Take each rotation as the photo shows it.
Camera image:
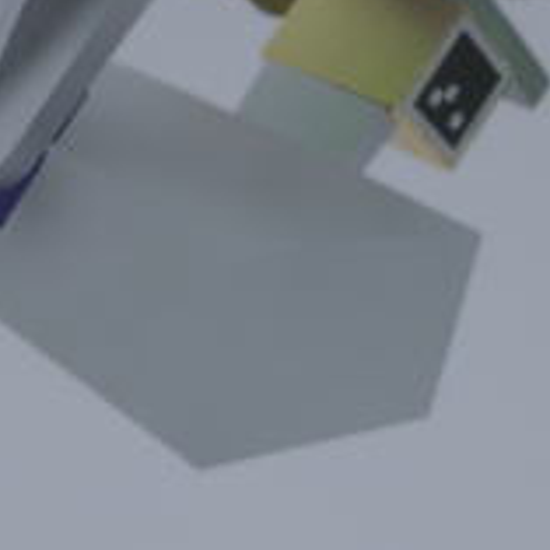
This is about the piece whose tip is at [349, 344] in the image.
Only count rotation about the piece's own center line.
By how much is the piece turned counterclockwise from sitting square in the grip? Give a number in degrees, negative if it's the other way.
30.0
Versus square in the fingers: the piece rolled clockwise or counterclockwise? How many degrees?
counterclockwise, 30.0°
